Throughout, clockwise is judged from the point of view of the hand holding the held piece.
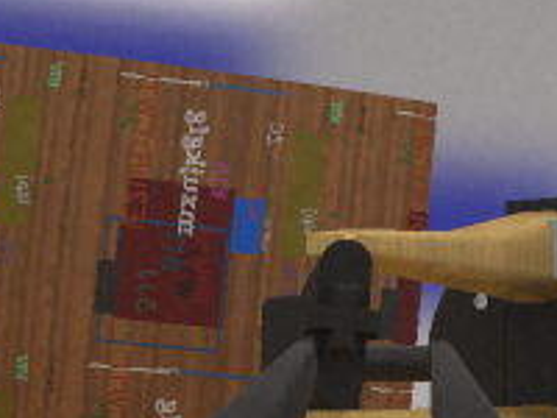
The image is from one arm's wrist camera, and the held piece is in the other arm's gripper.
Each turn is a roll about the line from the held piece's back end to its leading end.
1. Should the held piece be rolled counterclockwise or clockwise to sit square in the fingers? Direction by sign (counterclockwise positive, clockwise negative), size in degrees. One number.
-4
